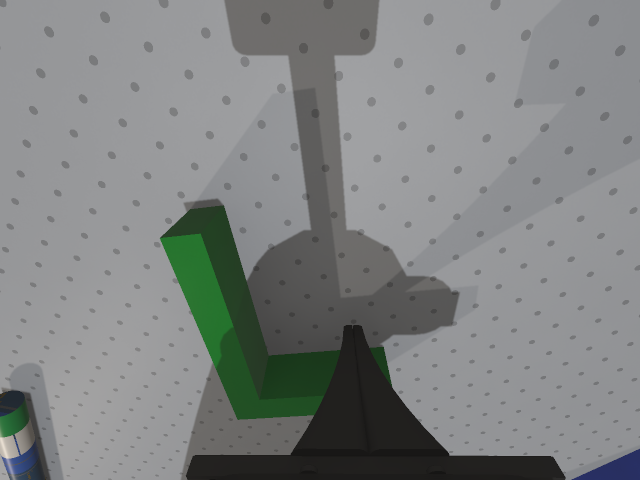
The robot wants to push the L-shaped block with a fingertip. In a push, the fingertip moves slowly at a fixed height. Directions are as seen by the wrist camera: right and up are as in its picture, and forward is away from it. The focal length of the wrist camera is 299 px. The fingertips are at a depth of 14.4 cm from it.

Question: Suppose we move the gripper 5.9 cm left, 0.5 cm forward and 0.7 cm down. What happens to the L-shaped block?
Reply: It slides along with almost no turn.
